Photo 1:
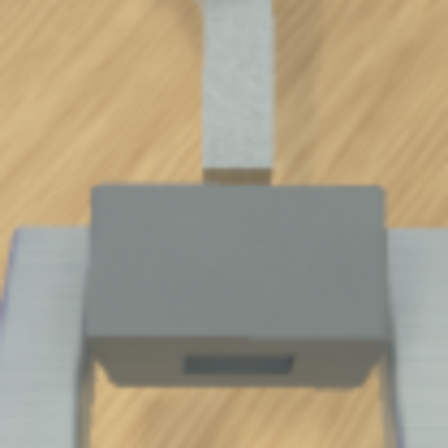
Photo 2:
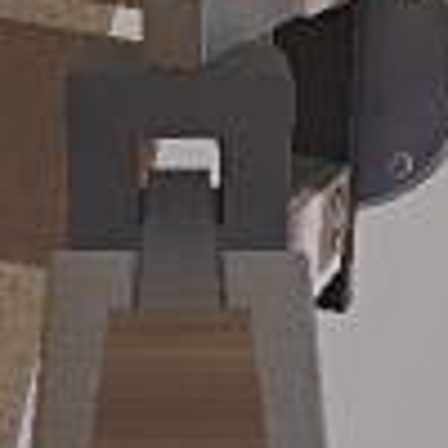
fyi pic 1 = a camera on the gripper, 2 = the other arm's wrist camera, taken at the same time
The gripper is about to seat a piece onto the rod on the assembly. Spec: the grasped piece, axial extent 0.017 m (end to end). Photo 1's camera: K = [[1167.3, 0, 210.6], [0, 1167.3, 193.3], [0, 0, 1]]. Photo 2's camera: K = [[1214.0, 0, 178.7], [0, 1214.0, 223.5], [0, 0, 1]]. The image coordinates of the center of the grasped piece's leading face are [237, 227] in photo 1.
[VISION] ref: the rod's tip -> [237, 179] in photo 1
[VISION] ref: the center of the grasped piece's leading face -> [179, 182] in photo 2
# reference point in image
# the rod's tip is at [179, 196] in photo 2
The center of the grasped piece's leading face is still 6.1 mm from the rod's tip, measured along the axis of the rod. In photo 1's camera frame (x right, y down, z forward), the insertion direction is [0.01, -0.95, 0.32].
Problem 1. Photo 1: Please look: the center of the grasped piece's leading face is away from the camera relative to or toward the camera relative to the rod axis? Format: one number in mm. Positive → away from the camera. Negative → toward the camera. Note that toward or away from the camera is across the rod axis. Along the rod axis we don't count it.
0

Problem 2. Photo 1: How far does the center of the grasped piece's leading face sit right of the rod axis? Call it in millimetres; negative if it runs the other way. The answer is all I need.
0
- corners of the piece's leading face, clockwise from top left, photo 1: [89, 182], [386, 183], [357, 263], [117, 261]
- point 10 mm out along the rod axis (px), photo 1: [237, 258]
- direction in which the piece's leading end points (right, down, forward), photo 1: [0.01, -0.95, 0.32]
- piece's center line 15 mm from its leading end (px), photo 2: [179, 151]
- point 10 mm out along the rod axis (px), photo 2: [179, 173]
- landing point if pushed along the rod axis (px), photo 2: [179, 196]
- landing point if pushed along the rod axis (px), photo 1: [237, 179]
